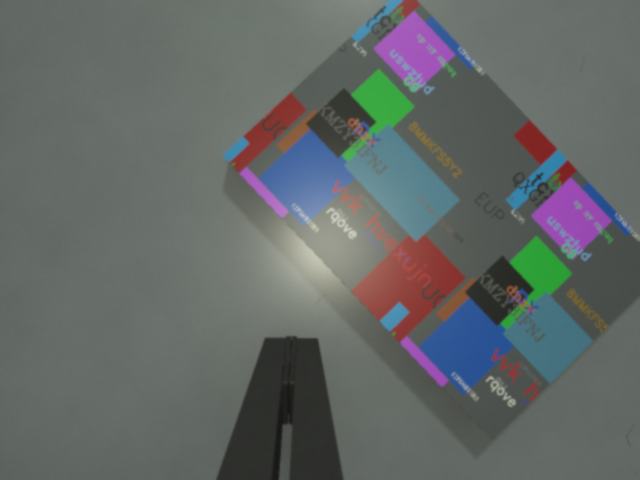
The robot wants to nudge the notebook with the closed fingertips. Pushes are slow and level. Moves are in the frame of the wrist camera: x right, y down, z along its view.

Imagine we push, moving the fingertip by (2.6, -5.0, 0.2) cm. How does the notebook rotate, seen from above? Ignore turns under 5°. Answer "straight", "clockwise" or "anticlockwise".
clockwise
